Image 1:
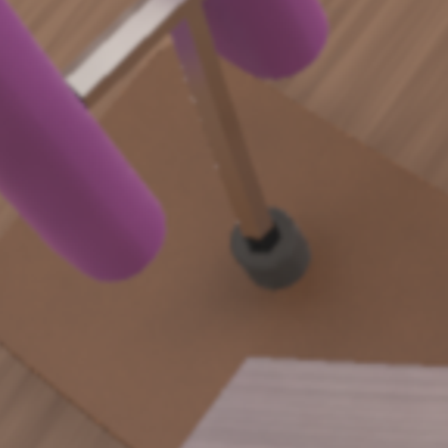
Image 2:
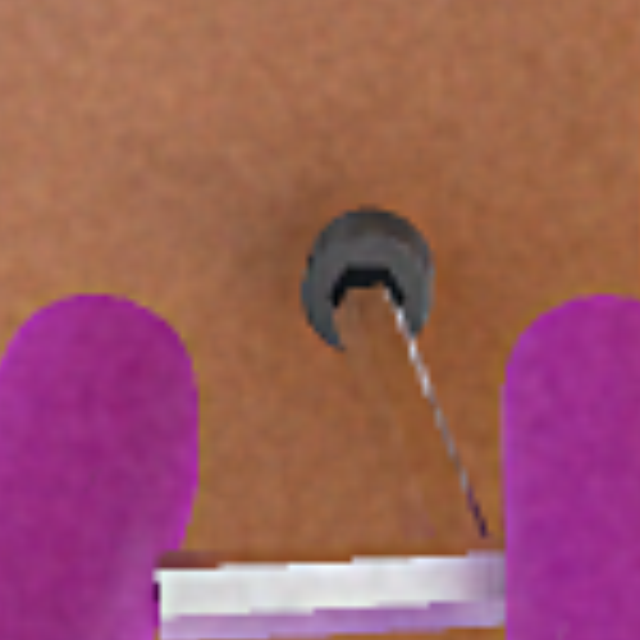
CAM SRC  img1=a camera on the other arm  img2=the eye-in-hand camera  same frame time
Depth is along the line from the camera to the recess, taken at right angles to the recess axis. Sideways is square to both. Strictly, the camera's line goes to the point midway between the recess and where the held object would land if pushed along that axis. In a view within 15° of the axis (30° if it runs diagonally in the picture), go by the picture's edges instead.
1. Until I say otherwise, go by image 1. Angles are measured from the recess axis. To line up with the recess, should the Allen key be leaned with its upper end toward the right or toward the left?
Its upper end should be leaned toward the left.
